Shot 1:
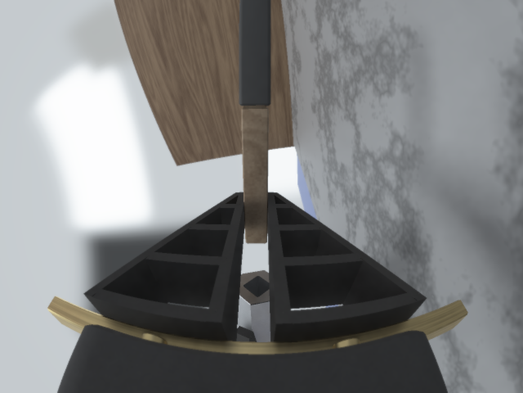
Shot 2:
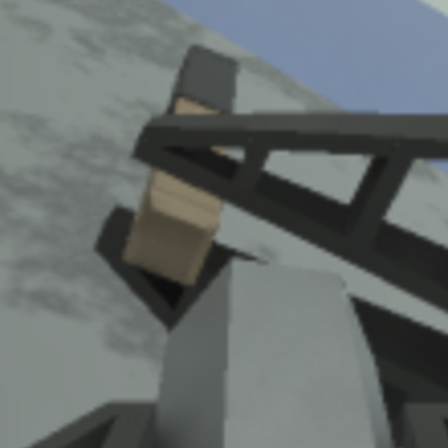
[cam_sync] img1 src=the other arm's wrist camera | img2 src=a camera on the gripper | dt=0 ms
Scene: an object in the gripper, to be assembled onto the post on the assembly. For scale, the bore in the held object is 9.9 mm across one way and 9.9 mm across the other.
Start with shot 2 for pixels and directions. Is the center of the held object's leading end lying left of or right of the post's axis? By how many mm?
12.5 mm right
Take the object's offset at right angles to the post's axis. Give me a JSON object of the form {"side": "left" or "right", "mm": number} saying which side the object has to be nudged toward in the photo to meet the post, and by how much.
{"side": "left", "mm": 12.5}
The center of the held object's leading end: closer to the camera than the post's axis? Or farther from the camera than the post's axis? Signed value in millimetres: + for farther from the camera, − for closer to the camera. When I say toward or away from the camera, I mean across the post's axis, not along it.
4.9
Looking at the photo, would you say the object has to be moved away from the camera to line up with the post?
No
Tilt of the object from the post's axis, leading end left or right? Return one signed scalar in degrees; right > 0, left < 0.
0
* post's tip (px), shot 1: [256, 239]
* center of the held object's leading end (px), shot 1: [257, 285]
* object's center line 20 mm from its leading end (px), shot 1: [258, 311]
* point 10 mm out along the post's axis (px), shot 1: [256, 255]
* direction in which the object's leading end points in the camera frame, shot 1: [0.00, -0.92, -0.40]
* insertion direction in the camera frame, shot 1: [0.00, -0.92, -0.40]
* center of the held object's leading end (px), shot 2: [271, 348]
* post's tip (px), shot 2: [170, 244]
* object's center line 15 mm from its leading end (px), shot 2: [274, 416]
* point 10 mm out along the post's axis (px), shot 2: [163, 275]
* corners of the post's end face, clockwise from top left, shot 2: [151, 204], [212, 228], [188, 283], [128, 260]
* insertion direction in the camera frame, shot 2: [-0.03, -0.52, 0.85]
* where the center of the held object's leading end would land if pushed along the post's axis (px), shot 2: [269, 288]
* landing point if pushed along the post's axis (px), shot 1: [257, 258]
